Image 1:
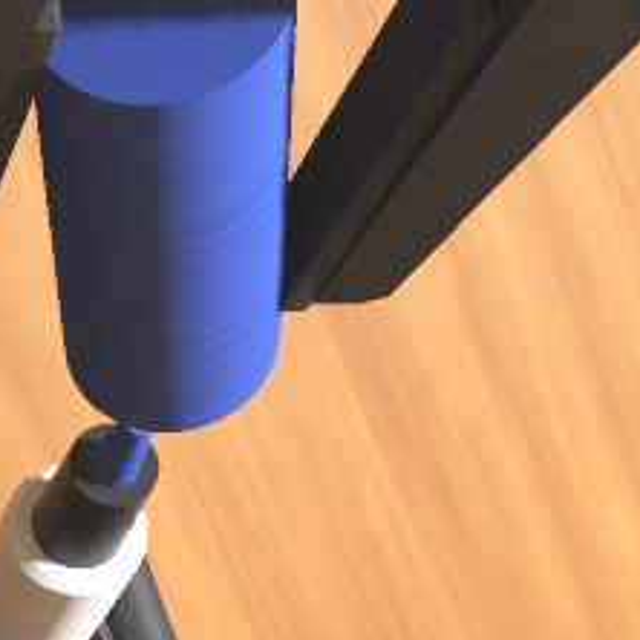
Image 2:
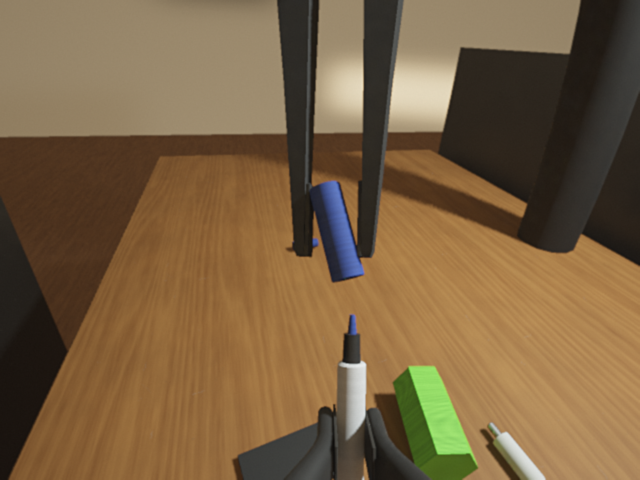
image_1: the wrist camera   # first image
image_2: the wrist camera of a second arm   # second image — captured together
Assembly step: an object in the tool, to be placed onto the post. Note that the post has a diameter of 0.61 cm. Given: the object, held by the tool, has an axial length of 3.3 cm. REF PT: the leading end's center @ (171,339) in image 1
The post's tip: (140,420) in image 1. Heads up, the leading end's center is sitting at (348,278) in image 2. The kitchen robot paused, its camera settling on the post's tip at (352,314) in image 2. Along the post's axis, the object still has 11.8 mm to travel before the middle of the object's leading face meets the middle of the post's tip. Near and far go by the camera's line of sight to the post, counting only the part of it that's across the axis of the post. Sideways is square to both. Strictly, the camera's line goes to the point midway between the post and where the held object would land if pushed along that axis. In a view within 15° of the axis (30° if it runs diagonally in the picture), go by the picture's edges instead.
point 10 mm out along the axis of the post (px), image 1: (187,340)
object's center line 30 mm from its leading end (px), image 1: (160,22)
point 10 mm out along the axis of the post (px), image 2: (352,284)
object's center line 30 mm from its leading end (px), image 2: (326,195)
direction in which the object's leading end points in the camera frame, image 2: [0.23, 0.95, -0.19]
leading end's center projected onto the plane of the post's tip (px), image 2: (347,314)
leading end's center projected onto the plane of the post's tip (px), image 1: (116,434)
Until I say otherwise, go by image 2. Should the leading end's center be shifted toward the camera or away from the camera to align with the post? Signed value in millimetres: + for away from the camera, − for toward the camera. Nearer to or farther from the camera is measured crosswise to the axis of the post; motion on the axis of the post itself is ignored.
0.5
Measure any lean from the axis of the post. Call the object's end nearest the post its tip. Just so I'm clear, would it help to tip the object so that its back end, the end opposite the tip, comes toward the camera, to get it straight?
Yes
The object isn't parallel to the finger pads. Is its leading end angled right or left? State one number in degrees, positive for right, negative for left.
16
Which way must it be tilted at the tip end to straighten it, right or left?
left
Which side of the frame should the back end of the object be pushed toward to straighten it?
Right
